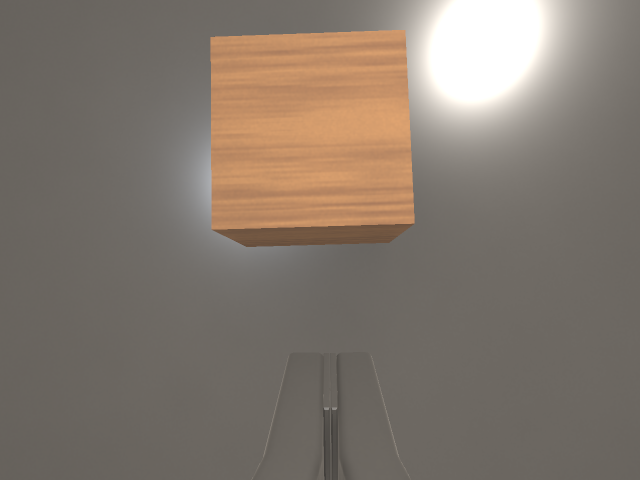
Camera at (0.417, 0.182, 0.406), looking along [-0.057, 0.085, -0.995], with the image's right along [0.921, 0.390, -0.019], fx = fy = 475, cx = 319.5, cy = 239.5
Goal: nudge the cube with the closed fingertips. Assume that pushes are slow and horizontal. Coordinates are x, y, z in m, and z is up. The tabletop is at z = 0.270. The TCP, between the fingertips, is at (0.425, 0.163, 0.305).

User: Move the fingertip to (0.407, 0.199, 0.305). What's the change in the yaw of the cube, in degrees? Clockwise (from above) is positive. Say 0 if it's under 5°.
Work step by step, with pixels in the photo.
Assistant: The push goes from (330, 387) to (317, 197).
In the photo, it goes mostly up.
The center of mass is at (313, 155). Projected to the push's height, it's at (311, 136).
The push's line passes through the center of mass.
Pushing up, through the center of mass, slides it with almost no turn.
Answer: 0

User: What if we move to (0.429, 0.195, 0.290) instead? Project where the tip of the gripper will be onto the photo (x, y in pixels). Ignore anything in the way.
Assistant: (396, 257)

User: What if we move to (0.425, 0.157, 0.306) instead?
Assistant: (318, 416)

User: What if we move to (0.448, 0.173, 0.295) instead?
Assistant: (438, 375)

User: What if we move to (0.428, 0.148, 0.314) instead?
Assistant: (311, 477)

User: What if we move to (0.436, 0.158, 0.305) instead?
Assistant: (369, 429)

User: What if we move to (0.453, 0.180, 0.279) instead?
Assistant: (453, 349)

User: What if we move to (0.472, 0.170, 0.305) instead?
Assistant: (554, 448)

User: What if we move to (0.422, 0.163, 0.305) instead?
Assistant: (315, 381)
